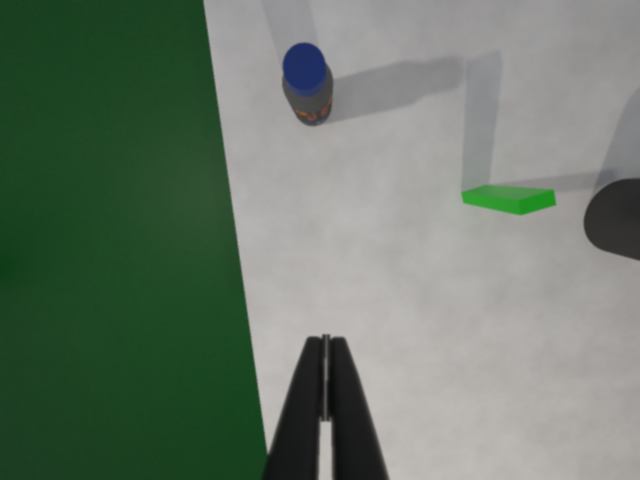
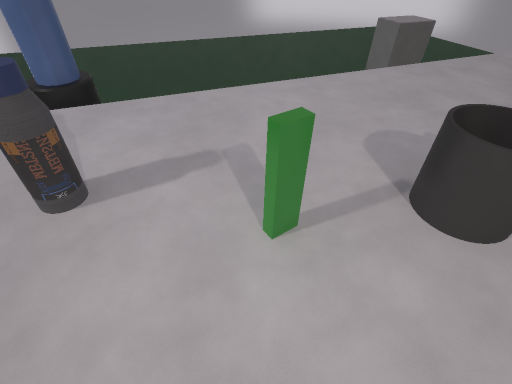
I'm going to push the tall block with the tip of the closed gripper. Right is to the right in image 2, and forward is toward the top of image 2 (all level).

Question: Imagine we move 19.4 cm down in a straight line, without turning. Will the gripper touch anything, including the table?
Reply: No
